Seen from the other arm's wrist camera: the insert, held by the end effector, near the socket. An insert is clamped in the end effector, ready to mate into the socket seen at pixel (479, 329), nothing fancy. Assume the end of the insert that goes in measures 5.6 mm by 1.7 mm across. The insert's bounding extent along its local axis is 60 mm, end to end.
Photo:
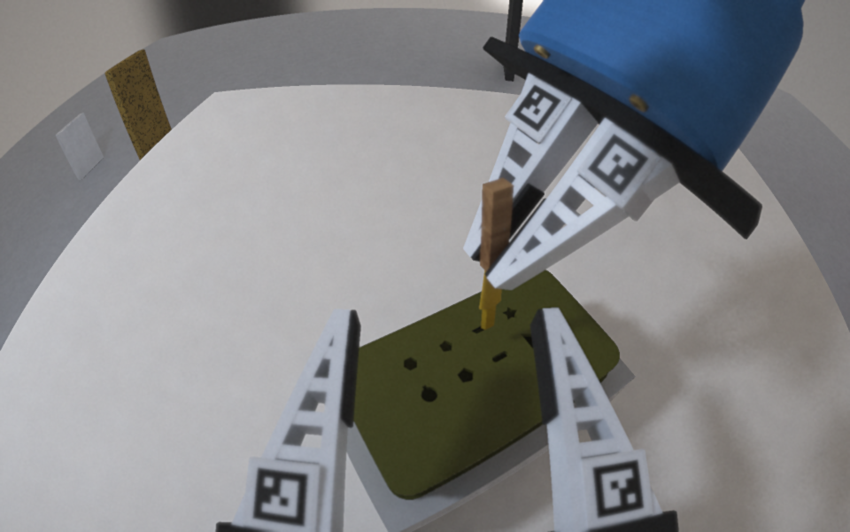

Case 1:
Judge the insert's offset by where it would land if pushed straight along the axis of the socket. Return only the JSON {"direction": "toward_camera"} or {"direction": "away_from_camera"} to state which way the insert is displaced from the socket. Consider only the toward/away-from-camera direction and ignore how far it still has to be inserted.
{"direction": "toward_camera"}
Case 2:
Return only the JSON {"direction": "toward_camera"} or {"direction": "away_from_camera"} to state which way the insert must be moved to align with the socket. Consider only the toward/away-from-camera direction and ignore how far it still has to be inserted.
{"direction": "away_from_camera"}
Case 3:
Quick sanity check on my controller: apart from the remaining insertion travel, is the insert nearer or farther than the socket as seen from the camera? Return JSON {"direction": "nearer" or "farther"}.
{"direction": "nearer"}
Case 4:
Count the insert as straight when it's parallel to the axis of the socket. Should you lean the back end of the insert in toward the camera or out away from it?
toward
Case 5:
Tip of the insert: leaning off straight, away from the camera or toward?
Toward
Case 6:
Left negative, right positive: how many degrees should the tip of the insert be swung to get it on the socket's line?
-6°
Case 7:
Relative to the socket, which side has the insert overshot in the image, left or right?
Right
